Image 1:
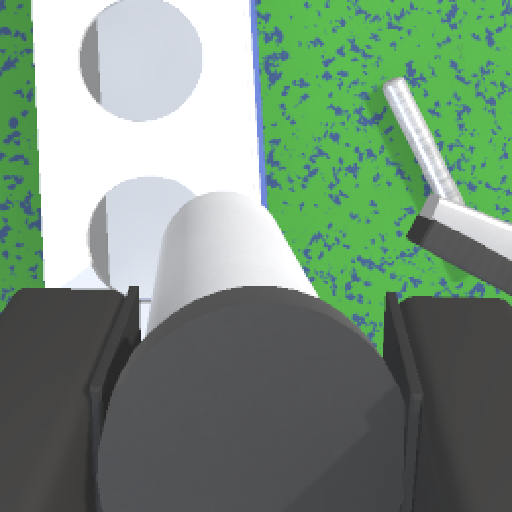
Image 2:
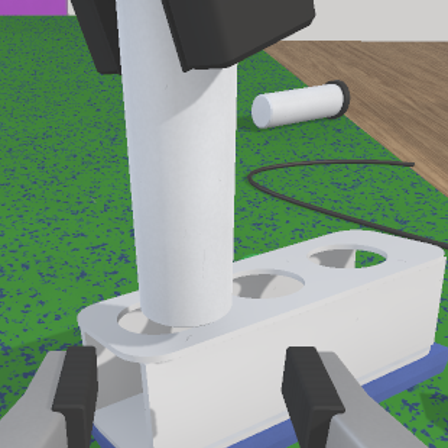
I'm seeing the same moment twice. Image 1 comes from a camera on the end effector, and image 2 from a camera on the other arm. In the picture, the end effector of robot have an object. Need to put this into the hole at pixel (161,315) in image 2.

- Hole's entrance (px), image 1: (149, 239)
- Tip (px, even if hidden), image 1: (221, 250)
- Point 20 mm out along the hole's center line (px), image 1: (130, 258)
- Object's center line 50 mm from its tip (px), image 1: (237, 339)
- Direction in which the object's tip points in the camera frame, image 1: [-0.13, -0.01, 0.99]
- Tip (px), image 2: (185, 305)
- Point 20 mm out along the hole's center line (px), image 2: (156, 251)
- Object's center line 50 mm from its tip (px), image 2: (180, 114)
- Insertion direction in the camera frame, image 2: [0.09, 0.89, 0.44]
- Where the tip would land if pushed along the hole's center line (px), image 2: (187, 334)
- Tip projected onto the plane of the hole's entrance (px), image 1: (225, 242)

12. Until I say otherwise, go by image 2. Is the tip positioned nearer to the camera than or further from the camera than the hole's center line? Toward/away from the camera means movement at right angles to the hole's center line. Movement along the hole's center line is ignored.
Nearer

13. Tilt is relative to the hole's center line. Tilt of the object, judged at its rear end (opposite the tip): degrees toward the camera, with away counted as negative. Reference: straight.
8°

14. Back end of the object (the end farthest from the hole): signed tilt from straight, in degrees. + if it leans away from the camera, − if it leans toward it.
-8°

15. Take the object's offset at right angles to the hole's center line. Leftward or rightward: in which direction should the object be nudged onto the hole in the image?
Leftward

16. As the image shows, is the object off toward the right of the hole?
Yes
